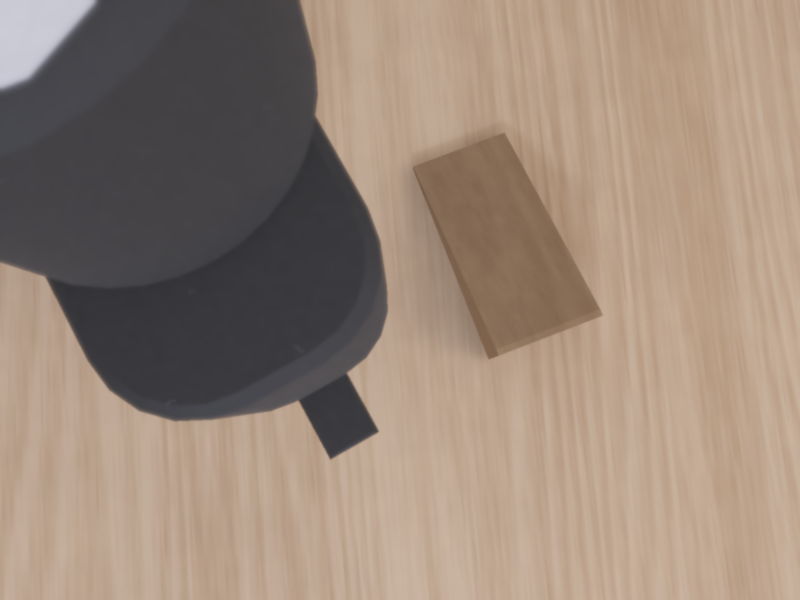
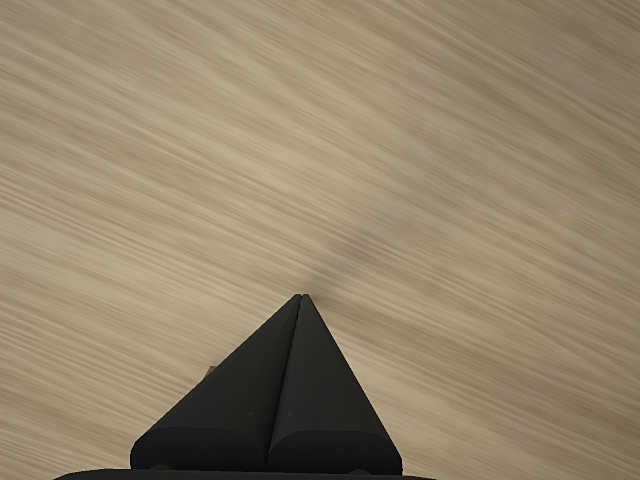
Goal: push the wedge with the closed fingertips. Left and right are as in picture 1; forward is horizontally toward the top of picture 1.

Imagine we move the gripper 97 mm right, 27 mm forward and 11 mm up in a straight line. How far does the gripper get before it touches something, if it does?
About 43 mm
